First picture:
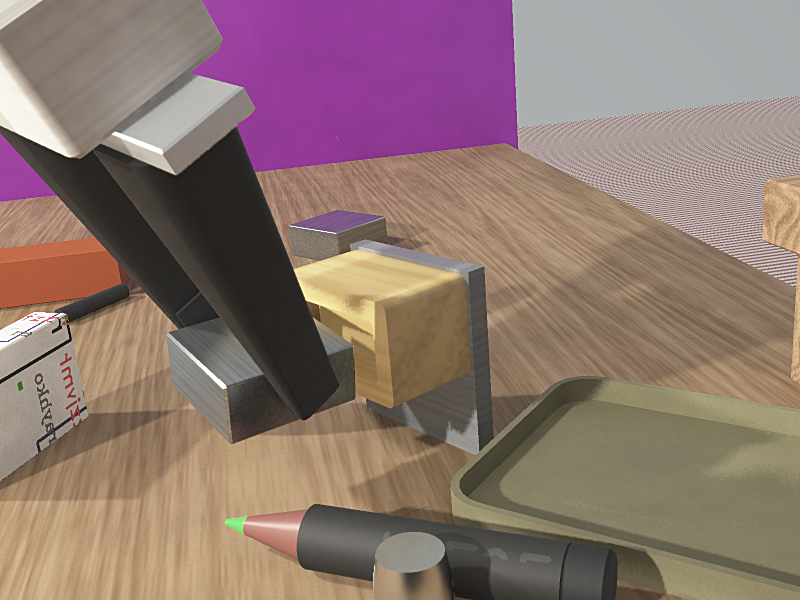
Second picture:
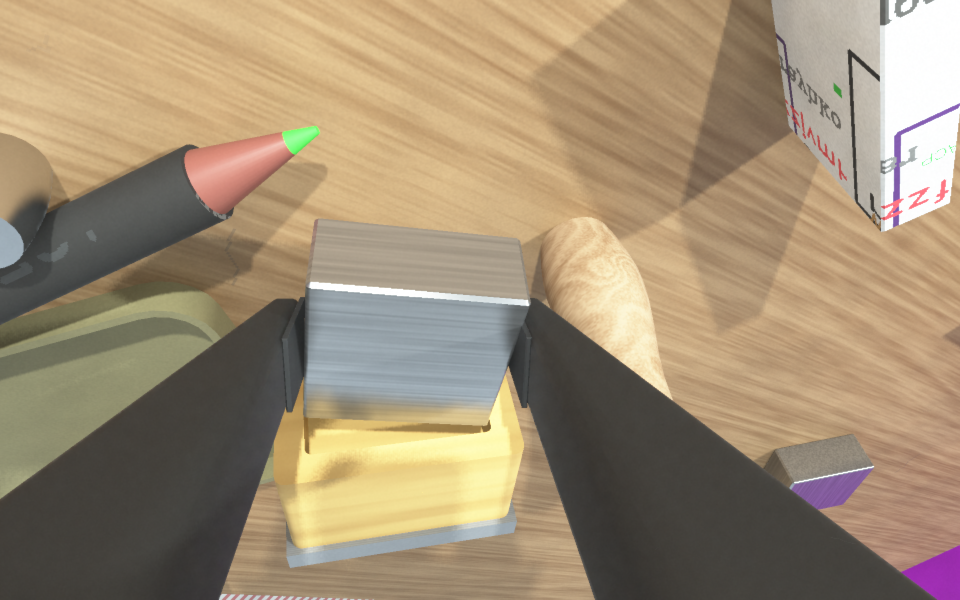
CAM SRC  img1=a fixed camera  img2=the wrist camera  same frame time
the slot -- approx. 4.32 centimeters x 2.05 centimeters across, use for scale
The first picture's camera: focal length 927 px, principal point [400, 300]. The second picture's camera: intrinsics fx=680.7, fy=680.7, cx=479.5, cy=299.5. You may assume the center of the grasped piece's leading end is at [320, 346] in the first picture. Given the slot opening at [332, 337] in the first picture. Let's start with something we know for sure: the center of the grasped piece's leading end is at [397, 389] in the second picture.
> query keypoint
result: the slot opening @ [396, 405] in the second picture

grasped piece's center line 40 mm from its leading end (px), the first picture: [204, 384]
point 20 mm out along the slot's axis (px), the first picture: [280, 357]
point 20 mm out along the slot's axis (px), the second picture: [395, 354]
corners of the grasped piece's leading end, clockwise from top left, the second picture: [314, 354], [478, 364], [483, 424], [306, 416]
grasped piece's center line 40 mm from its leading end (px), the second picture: [419, 268]
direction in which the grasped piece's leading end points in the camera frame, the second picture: [-0.19, 0.68, 0.70]
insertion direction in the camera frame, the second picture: [-0.08, 0.68, 0.73]
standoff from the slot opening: 4.3 mm
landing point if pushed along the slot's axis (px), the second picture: [397, 399]
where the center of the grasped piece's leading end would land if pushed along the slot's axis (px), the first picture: [331, 342]
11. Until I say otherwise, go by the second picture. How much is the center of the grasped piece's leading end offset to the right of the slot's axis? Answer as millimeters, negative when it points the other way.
0.5
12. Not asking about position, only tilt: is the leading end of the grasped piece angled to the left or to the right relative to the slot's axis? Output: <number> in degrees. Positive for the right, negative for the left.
-6.6
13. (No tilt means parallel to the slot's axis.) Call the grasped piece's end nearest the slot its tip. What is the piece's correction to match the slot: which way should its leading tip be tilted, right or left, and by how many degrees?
Right, 6.6 degrees
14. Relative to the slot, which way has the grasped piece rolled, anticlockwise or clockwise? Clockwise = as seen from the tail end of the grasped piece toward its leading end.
clockwise
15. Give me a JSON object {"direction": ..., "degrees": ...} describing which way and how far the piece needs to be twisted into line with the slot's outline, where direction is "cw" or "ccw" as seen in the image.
{"direction": "ccw", "degrees": 7.0}
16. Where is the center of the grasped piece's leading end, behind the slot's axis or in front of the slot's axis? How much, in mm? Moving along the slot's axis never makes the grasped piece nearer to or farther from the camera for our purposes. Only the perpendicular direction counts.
behind, 1.8 mm
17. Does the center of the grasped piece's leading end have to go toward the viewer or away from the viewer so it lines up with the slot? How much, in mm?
toward, 1.8 mm
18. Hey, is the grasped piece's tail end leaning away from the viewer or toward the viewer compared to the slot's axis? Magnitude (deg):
away, 0.9°
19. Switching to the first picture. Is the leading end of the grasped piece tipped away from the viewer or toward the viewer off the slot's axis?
toward
